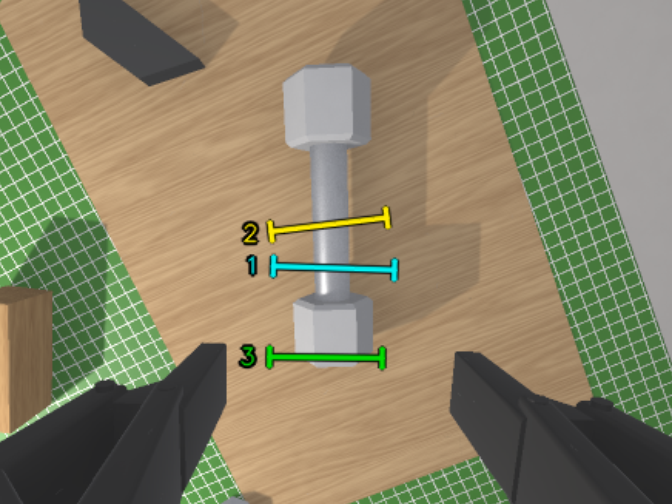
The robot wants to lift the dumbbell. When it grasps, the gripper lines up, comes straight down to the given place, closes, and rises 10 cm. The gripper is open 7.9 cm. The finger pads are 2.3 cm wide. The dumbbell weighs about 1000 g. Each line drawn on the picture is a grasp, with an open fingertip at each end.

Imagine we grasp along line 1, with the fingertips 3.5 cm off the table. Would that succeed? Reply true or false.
false
